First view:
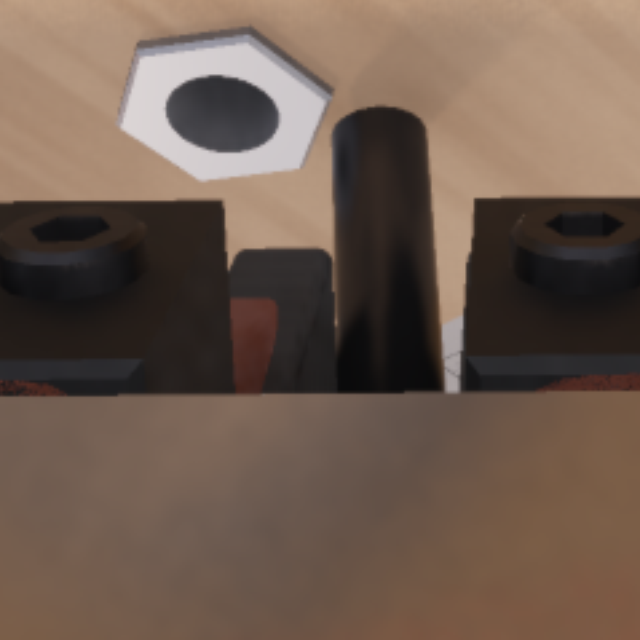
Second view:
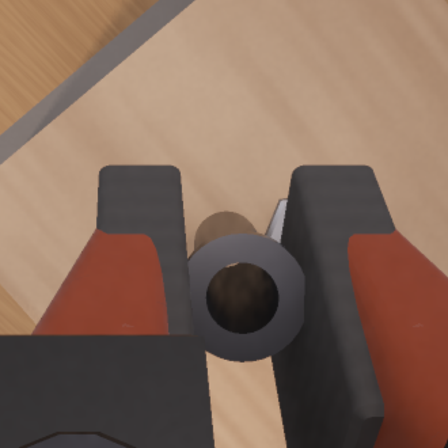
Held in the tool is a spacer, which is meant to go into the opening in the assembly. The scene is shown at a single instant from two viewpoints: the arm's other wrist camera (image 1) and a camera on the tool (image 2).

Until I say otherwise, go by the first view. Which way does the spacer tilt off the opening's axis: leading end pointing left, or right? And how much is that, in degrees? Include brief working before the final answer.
Leading end at (379, 136)
20 mm back along its center line: (390, 377)
If it were straight, that would be at (363, 364)
The difference has a component of 30.2 px right
At about 15.35 px/mm, that's 30.2 / 15.35 = 2.0 mm
Its tail end leans asin(2.0 / 20) = 6° that way, so its leading end points left
=> left, 6 degrees

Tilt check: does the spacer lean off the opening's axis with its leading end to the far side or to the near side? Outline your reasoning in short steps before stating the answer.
If it were straight, the spacer would be seen about 48° from end-on
It's seen about 52° from end-on
Its tail end leans 52 - 48 = 4° to the far side, so its leading end points to the near side
=> near side

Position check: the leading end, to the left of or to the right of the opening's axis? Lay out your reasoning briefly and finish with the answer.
Leading end at (379, 136), opening at (222, 115)
Gap along the axis ≈ 0.6 mm
Pushed straight in, it lands at (379, 130)
Its miss has a component of 157.8 px right
Scale that way ≈ 13.73 px/mm
Offset = 157.8 / 13.73 = 11.5 mm
=> right

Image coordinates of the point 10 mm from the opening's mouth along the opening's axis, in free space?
(204, 221)

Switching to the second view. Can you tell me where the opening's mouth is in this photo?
(326, 257)

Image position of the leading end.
(226, 243)

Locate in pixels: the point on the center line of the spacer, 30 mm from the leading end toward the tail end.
(242, 298)

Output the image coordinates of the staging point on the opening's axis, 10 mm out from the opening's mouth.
(351, 281)

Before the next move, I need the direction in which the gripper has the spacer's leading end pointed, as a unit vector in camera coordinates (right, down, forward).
[0.08, -0.09, 0.99]

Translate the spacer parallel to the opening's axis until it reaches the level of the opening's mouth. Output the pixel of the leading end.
(225, 241)

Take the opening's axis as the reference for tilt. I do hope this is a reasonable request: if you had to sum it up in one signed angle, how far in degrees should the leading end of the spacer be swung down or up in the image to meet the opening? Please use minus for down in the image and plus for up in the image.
+5°
